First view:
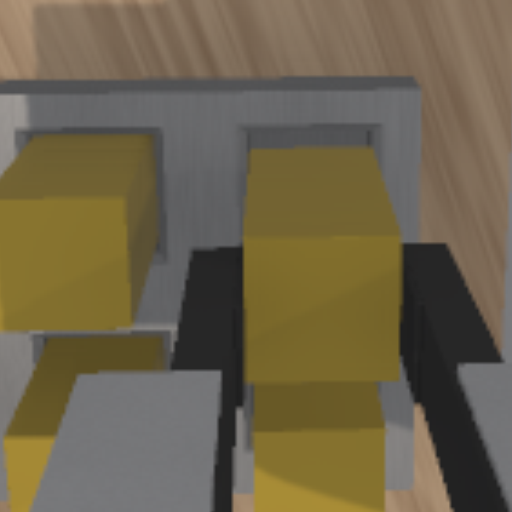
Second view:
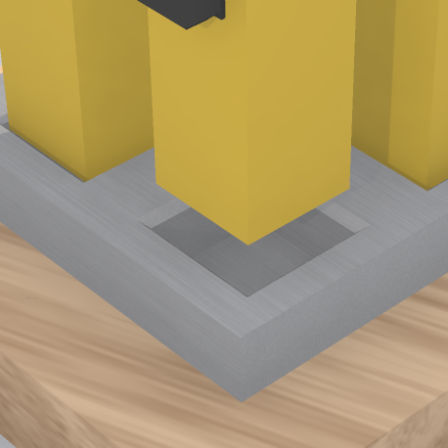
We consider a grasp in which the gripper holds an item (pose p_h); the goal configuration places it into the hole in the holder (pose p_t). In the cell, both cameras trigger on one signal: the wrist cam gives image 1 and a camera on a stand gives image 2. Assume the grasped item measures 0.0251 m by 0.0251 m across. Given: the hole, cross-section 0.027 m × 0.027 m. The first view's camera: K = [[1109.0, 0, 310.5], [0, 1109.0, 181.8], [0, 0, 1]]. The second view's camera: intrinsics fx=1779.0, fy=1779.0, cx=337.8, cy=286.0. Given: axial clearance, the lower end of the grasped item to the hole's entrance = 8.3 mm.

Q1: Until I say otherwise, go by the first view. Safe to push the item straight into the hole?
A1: Yes. It's lined up and straight, so push it straight in.
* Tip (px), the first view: [311, 206]
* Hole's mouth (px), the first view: [310, 194]
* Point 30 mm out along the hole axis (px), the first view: [316, 240]
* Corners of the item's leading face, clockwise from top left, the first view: [250, 148], [372, 146], [371, 261], [252, 263]
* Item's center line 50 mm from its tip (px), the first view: [321, 298]
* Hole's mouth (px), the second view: [252, 222]
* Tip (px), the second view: [252, 186]
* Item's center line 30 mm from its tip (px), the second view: [251, 45]
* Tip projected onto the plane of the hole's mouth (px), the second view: [253, 222]
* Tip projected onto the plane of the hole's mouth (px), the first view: [310, 194]

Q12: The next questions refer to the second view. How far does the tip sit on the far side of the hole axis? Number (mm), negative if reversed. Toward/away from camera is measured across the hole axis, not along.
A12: 0.0

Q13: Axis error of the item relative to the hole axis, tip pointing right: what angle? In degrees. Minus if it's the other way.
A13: 0
